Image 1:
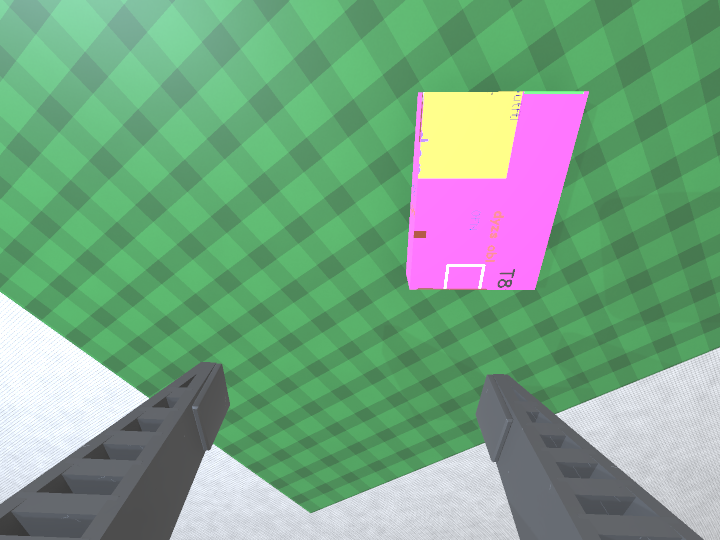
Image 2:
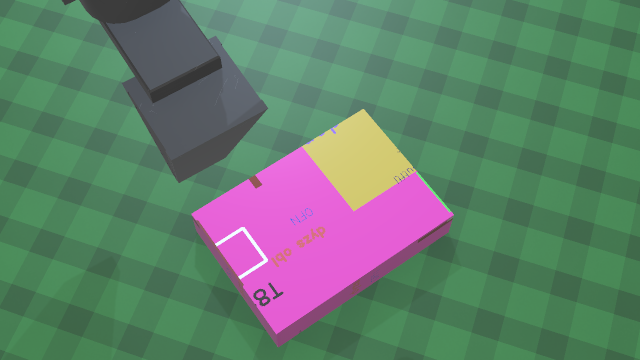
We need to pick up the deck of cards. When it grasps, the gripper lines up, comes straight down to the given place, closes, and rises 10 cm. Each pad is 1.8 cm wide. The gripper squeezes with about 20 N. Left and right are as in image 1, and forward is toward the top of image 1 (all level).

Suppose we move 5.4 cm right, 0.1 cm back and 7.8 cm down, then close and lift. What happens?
It's held firmly, and lifts cleanly.
